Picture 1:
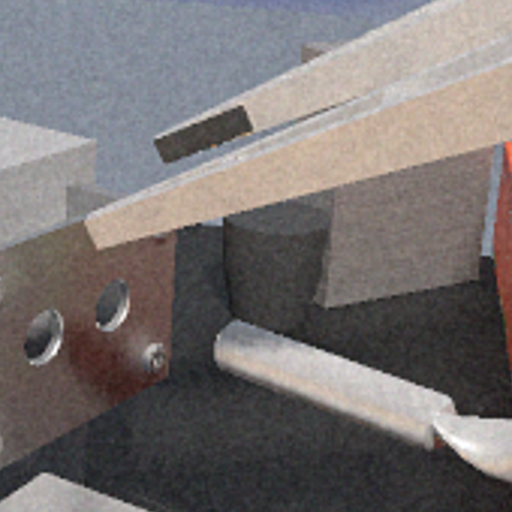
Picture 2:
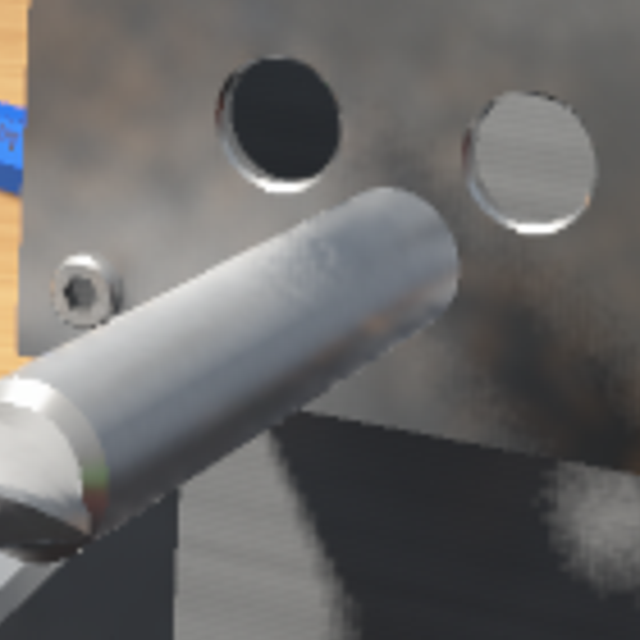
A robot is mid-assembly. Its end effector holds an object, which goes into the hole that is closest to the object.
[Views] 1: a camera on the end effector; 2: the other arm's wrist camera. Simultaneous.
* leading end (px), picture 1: (227, 344)
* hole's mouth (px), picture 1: (113, 305)
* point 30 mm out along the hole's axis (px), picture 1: (270, 359)
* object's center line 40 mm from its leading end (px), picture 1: (465, 434)
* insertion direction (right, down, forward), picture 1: [-0.79, -0.20, 0.59]
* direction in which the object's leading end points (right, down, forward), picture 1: [-0.74, -0.21, 0.63]
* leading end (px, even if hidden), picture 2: (398, 256)
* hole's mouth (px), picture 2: (529, 161)
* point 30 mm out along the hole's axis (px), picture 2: (339, 296)
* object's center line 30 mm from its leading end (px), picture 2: (103, 426)
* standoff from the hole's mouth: 22 mm
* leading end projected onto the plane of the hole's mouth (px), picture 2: (531, 162)
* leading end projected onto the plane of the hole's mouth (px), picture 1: (113, 305)
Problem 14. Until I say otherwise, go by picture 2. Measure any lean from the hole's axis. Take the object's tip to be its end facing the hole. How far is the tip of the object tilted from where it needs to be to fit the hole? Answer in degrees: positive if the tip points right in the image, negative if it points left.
+4°
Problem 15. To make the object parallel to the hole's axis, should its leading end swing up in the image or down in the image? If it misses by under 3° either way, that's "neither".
neither
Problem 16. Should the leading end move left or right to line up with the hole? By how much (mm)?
0 mm
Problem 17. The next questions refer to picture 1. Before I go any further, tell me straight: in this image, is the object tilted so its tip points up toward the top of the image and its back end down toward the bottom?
Yes
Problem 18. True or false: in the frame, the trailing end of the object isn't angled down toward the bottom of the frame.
False
